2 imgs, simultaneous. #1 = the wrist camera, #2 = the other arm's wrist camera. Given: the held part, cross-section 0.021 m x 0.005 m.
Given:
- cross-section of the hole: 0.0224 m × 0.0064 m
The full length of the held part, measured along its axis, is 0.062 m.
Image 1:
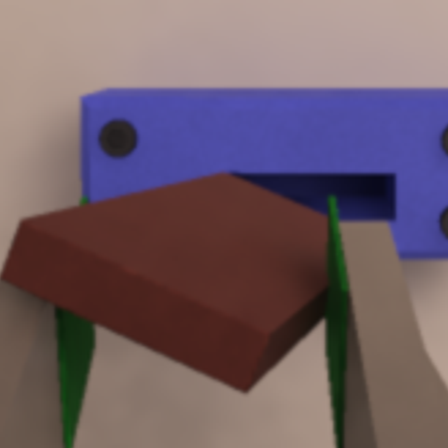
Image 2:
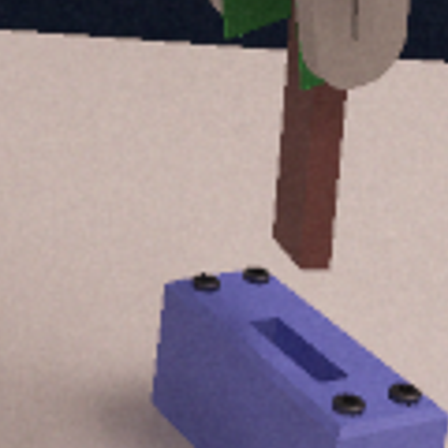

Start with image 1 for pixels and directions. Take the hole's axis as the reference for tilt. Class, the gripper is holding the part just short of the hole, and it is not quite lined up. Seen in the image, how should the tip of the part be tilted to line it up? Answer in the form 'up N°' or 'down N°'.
up 3°
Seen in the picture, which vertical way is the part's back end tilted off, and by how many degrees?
Up, 3°
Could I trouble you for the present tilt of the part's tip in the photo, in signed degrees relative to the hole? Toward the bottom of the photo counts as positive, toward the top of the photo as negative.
+3°
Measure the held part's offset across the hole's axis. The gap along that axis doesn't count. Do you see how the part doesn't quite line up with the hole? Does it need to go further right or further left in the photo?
It needs to go further right.
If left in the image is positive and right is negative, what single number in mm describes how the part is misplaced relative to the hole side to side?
+2.0 mm
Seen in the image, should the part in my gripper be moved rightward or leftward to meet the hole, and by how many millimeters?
Rightward, 2.0 mm
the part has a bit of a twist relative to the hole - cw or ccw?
cw
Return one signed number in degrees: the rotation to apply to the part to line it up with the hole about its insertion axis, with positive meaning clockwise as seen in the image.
-22
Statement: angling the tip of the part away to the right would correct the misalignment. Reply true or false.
false
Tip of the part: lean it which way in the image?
Left
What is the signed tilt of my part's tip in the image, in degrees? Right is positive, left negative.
10°
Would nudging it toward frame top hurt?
No
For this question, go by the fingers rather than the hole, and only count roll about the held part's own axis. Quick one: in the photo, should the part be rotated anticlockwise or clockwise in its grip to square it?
It should be rotated anticlockwise in its grip.
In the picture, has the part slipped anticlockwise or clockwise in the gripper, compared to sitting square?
clockwise
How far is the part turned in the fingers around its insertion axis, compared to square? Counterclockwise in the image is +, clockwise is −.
-22°
